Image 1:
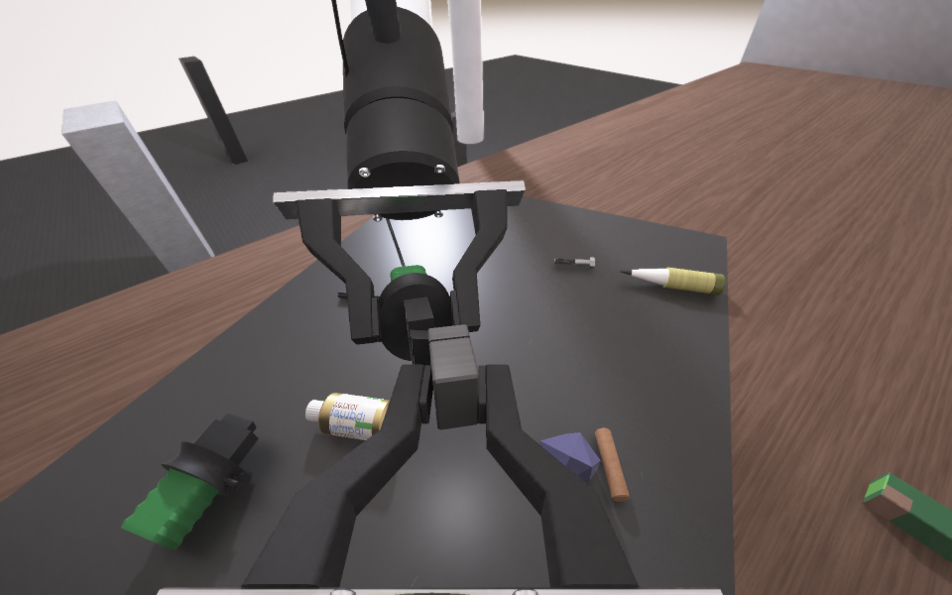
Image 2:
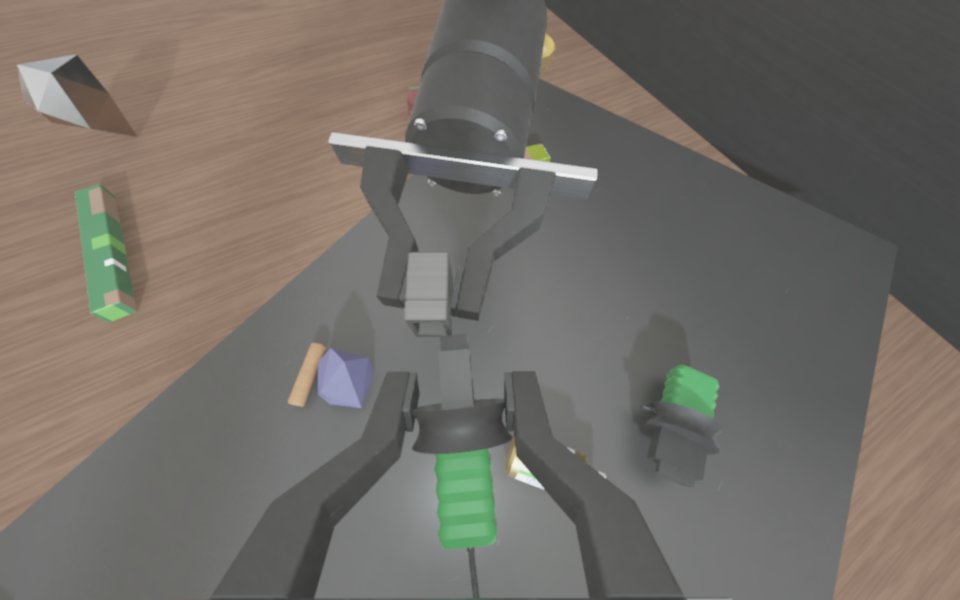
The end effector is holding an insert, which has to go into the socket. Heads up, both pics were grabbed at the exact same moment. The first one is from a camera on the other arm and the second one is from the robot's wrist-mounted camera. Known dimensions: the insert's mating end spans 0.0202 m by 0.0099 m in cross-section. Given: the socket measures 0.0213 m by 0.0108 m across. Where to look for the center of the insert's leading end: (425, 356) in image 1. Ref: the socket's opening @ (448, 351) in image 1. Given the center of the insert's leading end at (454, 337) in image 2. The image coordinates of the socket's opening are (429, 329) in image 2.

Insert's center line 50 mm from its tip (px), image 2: (465, 476)
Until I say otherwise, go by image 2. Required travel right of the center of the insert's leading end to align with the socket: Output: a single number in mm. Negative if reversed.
-9.7
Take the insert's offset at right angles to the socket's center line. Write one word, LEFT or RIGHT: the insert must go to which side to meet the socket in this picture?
LEFT
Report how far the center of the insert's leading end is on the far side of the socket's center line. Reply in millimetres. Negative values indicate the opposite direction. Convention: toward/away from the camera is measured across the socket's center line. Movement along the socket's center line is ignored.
2.8
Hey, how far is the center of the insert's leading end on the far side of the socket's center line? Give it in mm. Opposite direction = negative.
2.8
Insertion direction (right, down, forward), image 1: [0.17, 0.56, -0.81]
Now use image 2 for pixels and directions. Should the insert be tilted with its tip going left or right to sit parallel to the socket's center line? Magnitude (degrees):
Right, 6°
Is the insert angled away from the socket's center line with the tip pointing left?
Yes
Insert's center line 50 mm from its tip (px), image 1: (412, 300)
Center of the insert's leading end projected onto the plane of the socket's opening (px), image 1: (426, 360)
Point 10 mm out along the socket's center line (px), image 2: (428, 355)
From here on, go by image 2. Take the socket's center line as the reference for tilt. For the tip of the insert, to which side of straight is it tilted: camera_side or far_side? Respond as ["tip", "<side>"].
["tip", "camera_side"]
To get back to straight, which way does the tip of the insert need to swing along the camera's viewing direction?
Away from the camera
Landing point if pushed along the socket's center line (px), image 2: (454, 331)
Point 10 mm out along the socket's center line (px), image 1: (446, 334)
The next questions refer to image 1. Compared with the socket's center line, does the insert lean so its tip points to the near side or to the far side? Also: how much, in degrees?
Near side, 7°
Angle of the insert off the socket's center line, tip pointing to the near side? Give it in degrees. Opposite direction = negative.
7
